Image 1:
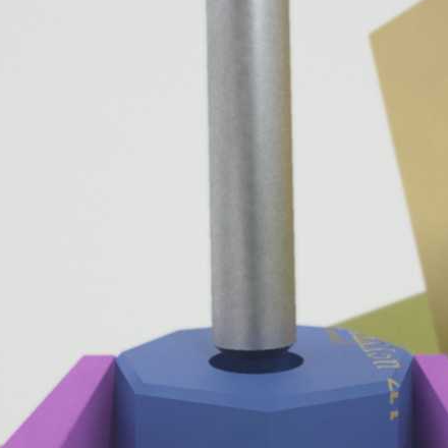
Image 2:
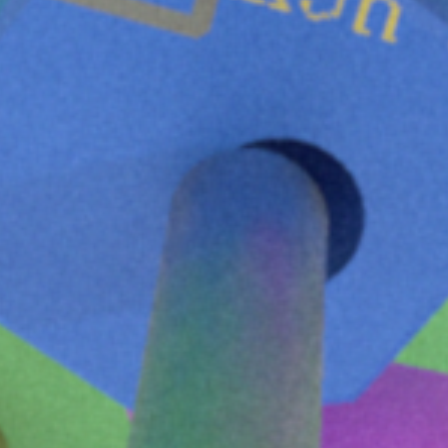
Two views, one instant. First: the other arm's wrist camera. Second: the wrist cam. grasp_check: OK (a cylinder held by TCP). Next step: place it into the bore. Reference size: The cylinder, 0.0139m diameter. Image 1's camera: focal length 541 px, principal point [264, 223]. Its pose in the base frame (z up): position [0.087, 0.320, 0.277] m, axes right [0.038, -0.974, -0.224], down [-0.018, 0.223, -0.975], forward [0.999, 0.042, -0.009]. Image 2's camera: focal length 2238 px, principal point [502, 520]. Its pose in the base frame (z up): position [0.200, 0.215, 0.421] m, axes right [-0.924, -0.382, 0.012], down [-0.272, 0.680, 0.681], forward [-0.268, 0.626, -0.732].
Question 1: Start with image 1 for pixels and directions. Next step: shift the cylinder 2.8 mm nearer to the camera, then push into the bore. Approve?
No. Tilt the cylinder's back end 2.2° nearer to the camera, pivoting on its tip. Then make that move, and slide it straight in.
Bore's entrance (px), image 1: [256, 360]
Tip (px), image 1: [254, 353]
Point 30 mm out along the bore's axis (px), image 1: [255, 170]
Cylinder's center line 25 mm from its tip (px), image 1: [251, 200]
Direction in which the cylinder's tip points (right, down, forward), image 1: [0.02, 1.00, -0.02]
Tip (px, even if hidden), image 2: [249, 213]
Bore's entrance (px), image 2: [280, 217]
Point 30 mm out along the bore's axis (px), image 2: [285, 372]
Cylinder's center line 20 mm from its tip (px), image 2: [238, 313]
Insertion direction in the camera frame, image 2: [-0.10, -0.51, 0.85]
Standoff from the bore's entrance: 0.4 mm
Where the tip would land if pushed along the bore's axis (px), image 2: [249, 211]
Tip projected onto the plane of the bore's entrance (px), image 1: [254, 355]
